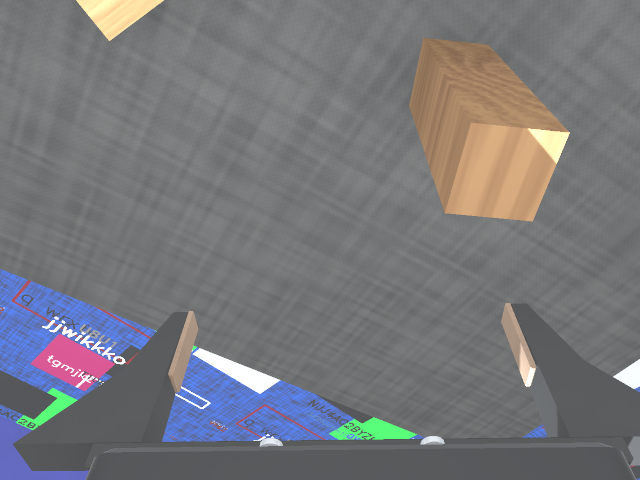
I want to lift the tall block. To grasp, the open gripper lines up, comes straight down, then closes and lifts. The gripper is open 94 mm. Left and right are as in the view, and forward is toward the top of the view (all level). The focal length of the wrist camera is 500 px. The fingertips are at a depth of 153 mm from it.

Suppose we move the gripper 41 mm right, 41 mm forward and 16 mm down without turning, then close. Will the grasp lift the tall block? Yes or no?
Yes

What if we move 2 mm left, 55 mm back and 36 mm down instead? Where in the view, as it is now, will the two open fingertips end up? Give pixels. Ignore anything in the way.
(227, 351) and (446, 346)

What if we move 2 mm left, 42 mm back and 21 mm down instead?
(218, 358) and (459, 353)

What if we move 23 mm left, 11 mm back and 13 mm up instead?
(117, 376) and (429, 370)

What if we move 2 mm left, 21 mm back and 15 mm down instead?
(208, 330) and (471, 324)

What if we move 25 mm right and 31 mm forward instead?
(268, 240) and (621, 228)

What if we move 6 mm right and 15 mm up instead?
(204, 357) and (538, 350)

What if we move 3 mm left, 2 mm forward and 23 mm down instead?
(200, 268) and (475, 260)
